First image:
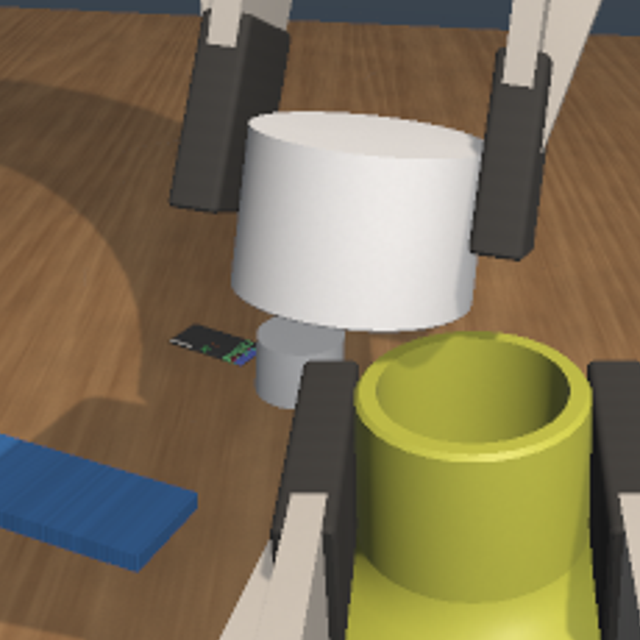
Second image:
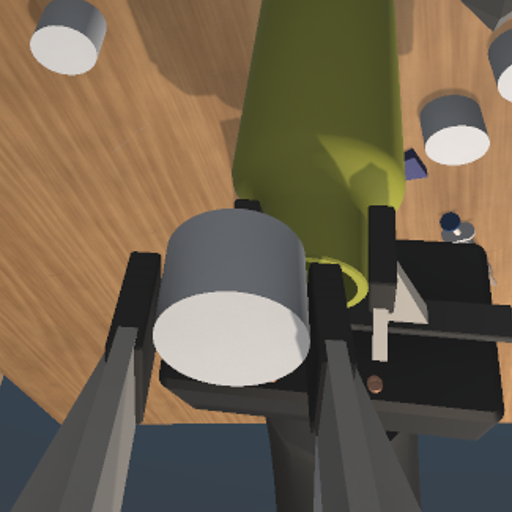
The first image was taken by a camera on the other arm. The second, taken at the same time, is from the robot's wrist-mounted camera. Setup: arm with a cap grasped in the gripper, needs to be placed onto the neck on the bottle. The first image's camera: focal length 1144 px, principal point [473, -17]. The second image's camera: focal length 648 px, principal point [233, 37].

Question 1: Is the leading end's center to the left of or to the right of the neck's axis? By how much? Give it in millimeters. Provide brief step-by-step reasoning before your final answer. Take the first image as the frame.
Leading end at [352, 290], neck at [473, 386]
Gap along the axis ≈ 3.6 mm
Pushed straight on, it lands at [352, 314]
Its miss has a component of 118.9 px to the left
Scale that way ≈ 7.51 px/mm
Offset = 118.9 / 7.51 = 15.8 mm
=> left, 15.8 mm

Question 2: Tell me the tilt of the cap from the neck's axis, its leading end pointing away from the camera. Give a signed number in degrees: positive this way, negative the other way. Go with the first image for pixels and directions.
-9

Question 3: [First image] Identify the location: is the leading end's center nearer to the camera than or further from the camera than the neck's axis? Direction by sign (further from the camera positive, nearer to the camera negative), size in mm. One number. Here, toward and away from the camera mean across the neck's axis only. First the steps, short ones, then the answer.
The first image: leading end at [352, 290], neck at [473, 386]
The second image: leading end at [235, 256], neck at [310, 285]
Let g be the gap along the axis, d the offset away from the first image's camera, and s the offset to the right in the first image
s ≈ -15.8 mm
In the first image it looks 12.7 mm out along the axis: 0.86 g + 0.51 d + 0.03 s = 12.7
In the second image it looks -4.7 mm out along the axis: 0.89 g - 0.45 d - 0.07 s = -4.7
Solving: g = 3.5 mm, d = 19.9 mm
=> +19.9

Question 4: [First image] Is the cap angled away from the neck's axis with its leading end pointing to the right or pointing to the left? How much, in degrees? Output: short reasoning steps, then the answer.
Leading end at [352, 290]
20 mm back along its center line: [368, 150]
If it were straight, that would be at [349, 155]
The difference has a component of 18.6 px to the right
At about 7.22 px/mm, that's 18.6 / 7.22 = 2.6 mm
Its rear end leans asin(2.6 / 20) = 7° that way, so its leading end points to the left
=> left, 7°
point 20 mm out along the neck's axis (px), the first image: [473, 236]
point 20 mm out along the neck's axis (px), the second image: [305, 364]
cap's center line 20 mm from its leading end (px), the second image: [231, 331]
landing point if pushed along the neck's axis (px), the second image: [237, 243]

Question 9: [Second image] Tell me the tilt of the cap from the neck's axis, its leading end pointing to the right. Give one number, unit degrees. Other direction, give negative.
-5
